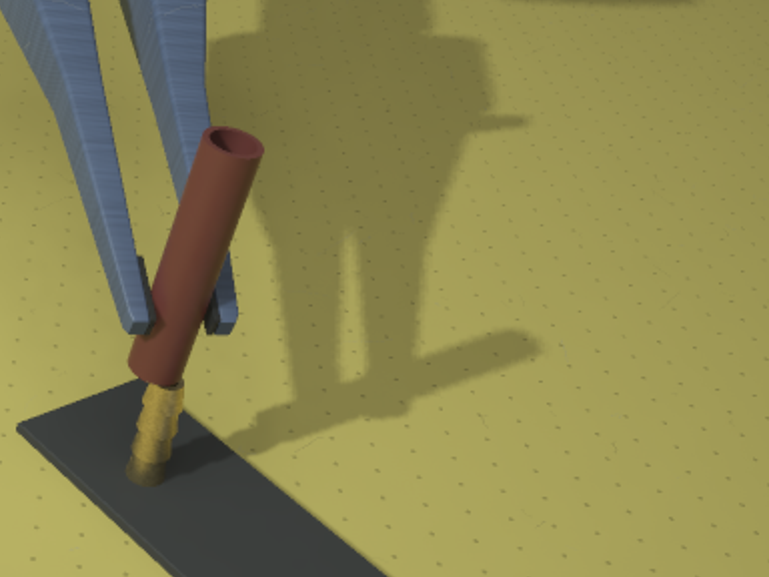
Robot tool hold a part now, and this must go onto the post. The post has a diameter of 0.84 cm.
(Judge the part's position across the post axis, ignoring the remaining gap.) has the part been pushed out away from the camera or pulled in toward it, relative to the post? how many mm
pulled in toward the camera, 1.5 mm

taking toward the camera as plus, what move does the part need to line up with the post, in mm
-1.5 mm

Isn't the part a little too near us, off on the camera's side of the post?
Yes

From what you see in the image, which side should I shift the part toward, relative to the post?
The right

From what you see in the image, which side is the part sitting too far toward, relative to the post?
The left

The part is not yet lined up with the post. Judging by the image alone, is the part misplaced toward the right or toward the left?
Toward the left

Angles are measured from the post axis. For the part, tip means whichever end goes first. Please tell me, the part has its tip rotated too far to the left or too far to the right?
Too far to the left.

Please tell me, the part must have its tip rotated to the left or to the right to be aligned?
To the right.
